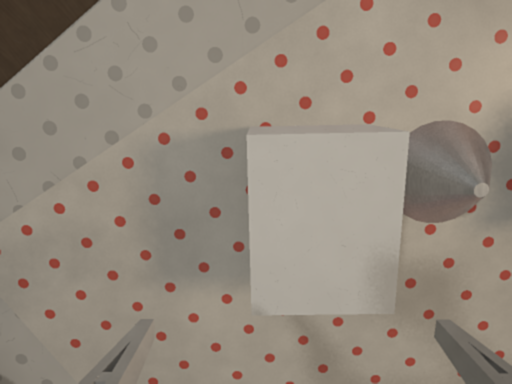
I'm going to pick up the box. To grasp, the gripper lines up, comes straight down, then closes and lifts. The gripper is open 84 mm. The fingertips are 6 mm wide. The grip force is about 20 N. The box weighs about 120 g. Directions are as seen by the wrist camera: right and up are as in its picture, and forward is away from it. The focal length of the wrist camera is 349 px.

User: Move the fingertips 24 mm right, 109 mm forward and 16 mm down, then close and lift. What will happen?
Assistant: It's held firmly, and lifts cleanly.

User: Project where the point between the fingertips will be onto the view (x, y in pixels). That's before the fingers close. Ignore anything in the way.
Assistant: (313, 285)

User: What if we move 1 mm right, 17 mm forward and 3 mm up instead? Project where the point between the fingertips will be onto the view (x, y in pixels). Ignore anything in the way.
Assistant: (291, 300)

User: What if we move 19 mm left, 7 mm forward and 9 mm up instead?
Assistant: (231, 292)

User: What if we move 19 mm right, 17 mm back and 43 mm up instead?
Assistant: (375, 181)

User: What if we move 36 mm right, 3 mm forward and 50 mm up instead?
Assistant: (410, 161)
